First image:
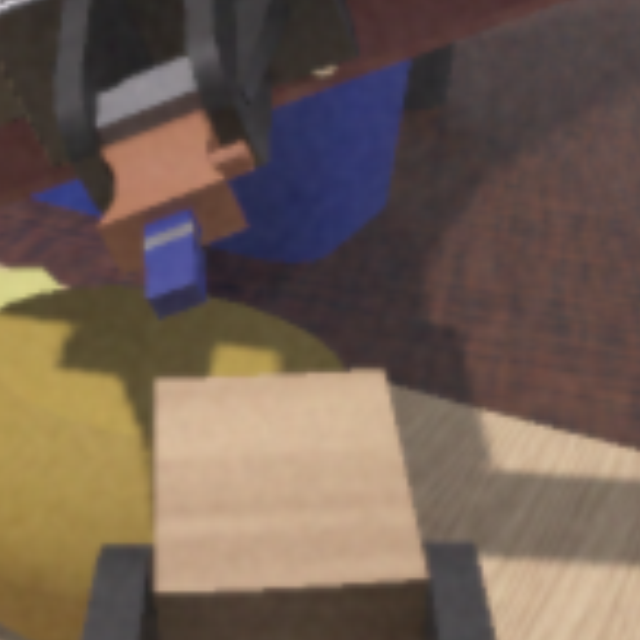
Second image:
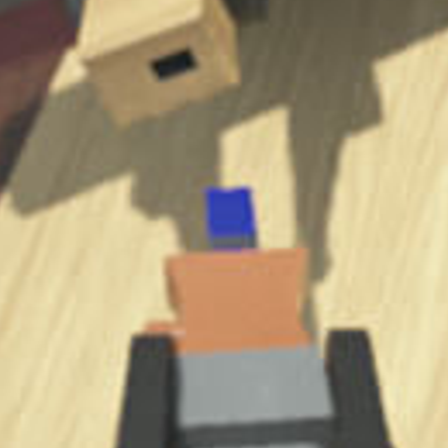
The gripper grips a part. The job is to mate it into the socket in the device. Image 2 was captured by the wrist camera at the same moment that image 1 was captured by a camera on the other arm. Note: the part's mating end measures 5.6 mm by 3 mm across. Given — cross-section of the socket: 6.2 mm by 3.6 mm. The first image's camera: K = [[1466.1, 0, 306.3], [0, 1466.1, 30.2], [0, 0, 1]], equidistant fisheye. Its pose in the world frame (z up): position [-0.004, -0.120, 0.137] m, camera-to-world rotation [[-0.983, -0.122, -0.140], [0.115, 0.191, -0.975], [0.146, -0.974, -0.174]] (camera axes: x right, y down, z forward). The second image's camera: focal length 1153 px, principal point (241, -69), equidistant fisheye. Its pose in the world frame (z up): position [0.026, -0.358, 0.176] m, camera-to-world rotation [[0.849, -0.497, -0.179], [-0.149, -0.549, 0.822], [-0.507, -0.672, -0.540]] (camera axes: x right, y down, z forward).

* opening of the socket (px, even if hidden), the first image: (240, 430)
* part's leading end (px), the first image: (177, 300)
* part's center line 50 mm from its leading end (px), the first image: (165, 94)
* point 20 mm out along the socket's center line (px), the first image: (231, 303)
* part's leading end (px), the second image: (229, 196)
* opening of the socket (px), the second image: (174, 65)
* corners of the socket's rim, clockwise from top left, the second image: (148, 62), (189, 47), (199, 67), (159, 82)
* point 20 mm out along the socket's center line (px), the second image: (171, 143)
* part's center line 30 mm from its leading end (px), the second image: (245, 369)
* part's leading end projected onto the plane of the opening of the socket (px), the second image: (223, 79)
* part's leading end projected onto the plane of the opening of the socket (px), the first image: (179, 475)

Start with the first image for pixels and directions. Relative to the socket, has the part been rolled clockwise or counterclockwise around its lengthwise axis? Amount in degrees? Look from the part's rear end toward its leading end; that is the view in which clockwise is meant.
clockwise, 20.7°

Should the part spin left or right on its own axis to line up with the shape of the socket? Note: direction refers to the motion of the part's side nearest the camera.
right

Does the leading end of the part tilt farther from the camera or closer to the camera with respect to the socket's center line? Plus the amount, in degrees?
closer, 0.1°

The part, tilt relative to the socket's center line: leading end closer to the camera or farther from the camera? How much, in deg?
closer, 0.1°

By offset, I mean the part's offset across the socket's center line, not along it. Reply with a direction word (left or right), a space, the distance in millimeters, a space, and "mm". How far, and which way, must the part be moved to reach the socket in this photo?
right 5.5 mm

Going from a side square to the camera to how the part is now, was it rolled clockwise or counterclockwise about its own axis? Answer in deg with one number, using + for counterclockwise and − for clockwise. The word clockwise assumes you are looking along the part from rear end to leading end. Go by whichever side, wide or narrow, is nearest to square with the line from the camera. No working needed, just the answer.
-20.4

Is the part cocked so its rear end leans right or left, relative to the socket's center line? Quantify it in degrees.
left, 1.6°

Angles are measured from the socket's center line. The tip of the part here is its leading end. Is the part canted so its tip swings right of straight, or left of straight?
Right

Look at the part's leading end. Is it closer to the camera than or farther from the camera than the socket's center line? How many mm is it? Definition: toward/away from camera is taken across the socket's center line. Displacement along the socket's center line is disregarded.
farther, 5.0 mm

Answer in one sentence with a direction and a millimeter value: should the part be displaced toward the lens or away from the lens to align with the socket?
It should be displaced 5.0 mm toward the lens.

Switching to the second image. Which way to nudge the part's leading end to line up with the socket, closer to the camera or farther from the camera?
closer

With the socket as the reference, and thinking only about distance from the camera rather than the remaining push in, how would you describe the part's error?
Further from the camera than the target
